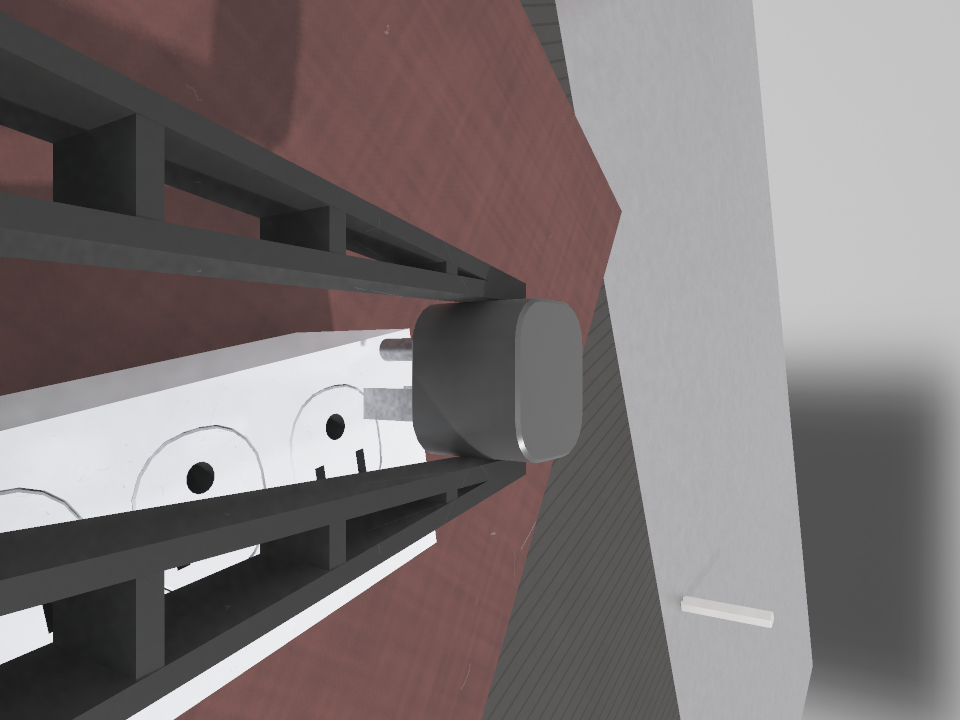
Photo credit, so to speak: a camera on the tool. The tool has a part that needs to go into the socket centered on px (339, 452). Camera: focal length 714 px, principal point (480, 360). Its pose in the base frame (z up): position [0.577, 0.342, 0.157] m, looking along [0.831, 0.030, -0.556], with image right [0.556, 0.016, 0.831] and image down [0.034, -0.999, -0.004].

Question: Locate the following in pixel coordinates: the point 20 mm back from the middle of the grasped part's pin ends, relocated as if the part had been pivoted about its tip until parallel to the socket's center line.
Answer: (462, 378)
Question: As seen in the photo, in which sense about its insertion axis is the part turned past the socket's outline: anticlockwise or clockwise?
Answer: clockwise
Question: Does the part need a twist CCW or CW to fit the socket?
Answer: It needs an 11.1° twist CCW.
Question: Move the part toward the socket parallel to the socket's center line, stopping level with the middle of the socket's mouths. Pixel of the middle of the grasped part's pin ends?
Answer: (336, 376)
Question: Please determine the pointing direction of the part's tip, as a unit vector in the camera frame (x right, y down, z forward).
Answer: [-0.83, 0.00, 0.56]
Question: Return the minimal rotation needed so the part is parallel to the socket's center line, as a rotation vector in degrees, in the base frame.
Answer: [0, 0, 0]
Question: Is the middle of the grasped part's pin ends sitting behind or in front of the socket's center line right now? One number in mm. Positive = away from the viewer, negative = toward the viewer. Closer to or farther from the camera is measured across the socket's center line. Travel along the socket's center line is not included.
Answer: -2
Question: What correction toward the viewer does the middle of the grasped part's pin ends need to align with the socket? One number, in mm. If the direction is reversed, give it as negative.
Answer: -2
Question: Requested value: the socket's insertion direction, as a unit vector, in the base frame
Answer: [0.00, 0.00, -1.00]
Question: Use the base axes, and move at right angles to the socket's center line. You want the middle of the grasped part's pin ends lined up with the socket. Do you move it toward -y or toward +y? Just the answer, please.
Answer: -y
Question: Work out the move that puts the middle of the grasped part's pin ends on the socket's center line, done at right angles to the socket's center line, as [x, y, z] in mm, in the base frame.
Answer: [1.3, -16.9, 0.0]
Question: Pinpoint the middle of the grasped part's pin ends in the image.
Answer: (385, 377)
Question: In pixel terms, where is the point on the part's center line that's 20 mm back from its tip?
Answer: (462, 378)
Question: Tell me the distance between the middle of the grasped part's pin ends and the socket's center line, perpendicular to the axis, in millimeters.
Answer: 17
